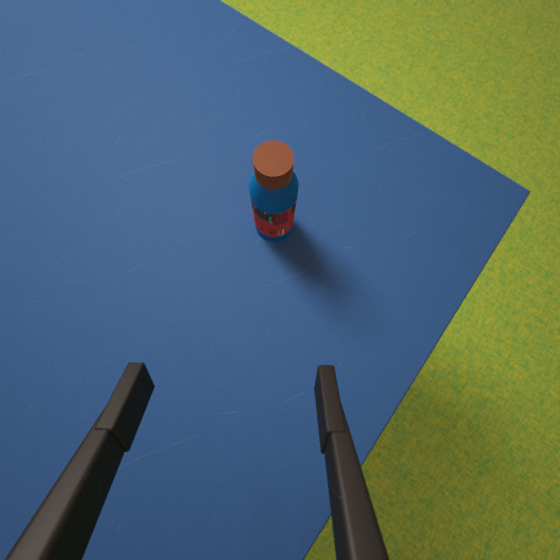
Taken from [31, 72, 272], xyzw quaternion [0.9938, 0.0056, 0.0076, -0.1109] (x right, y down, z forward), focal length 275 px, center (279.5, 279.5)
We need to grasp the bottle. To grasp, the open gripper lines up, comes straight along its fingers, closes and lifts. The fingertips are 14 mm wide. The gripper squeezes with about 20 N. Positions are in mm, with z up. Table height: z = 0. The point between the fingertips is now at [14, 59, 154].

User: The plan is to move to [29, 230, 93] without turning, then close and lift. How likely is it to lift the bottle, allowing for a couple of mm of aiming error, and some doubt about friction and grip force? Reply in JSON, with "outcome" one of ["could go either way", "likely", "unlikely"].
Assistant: {"outcome": "could go either way"}
